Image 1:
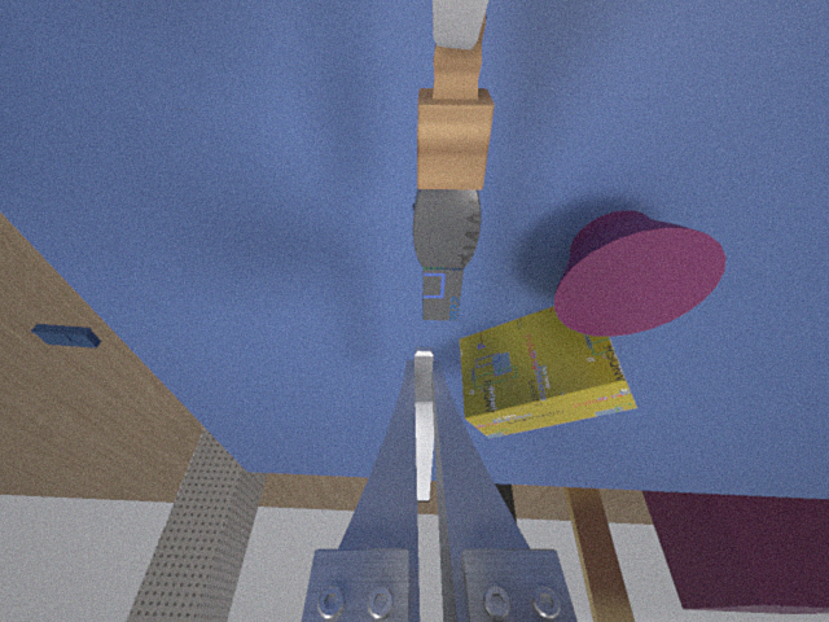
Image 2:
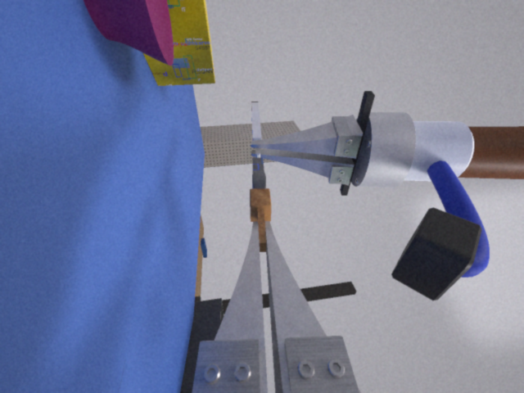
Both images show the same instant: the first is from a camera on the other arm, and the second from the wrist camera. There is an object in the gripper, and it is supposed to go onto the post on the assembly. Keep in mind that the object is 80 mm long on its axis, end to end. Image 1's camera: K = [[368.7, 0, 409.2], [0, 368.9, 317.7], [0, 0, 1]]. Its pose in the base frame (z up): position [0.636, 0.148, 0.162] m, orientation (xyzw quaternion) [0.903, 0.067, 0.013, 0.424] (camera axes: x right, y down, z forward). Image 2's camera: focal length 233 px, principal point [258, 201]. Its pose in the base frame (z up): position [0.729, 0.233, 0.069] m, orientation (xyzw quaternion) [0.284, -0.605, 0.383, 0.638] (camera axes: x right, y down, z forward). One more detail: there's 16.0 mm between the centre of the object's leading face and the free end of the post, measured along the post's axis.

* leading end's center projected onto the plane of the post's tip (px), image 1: [437, 347]
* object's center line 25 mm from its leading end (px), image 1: [444, 237]
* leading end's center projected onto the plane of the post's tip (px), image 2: [257, 152]

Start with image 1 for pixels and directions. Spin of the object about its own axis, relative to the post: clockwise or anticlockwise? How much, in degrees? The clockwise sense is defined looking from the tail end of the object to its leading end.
0°
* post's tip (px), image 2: [258, 157]
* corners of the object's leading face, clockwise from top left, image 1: [422, 301], [456, 302], [458, 321], [421, 320]
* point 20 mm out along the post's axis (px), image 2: [258, 170]
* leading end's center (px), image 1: [439, 311]
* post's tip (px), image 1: [424, 349]
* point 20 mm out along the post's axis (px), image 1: [425, 302]

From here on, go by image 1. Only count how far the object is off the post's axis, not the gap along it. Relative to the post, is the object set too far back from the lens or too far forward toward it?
Too far back from the lens, 0.9 mm.
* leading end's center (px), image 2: [257, 163]
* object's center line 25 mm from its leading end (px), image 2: [258, 182]
